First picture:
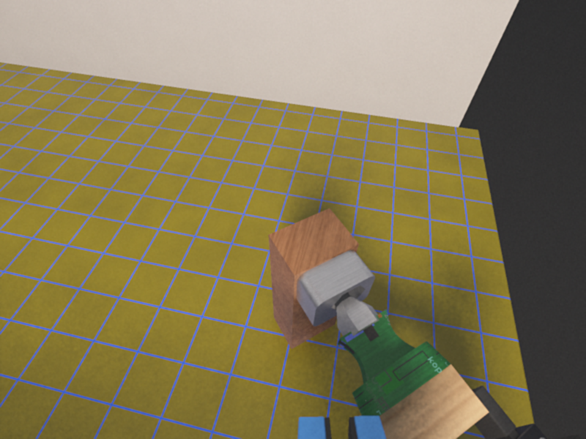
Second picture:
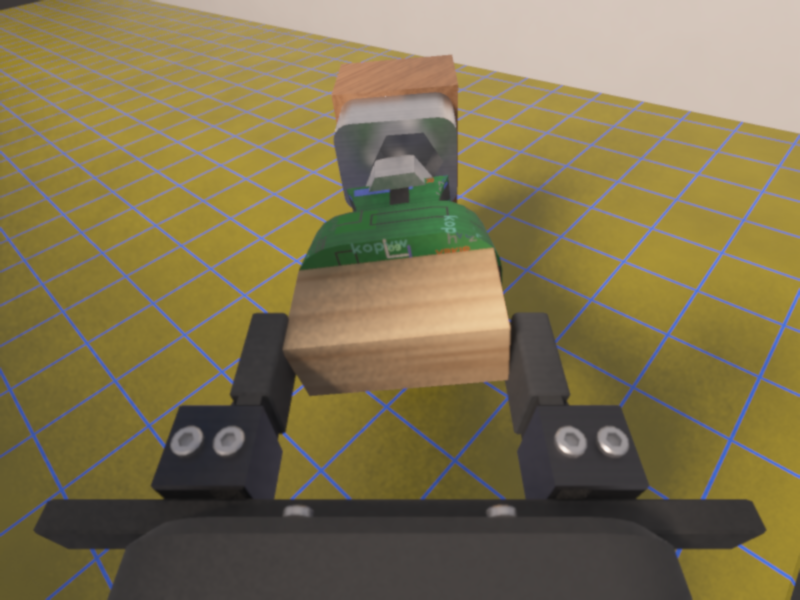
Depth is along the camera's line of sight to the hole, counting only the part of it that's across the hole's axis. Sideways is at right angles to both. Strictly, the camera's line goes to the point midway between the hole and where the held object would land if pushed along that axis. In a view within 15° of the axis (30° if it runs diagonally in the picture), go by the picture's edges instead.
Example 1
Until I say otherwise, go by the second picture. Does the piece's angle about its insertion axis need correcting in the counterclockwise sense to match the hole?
No.
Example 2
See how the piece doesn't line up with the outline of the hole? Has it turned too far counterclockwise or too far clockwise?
counterclockwise
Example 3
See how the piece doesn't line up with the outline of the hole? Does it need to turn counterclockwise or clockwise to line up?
clockwise
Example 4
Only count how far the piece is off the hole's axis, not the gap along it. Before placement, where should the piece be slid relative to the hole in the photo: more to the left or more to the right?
It should be slid more to the right.
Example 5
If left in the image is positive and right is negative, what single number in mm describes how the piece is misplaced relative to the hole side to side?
+2.8 mm
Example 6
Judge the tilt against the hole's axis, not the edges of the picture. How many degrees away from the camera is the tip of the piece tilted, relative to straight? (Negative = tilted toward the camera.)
-3°
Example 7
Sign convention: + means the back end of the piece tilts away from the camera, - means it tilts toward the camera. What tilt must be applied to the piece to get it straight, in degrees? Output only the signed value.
-3
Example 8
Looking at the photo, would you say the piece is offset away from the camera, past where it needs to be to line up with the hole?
Yes
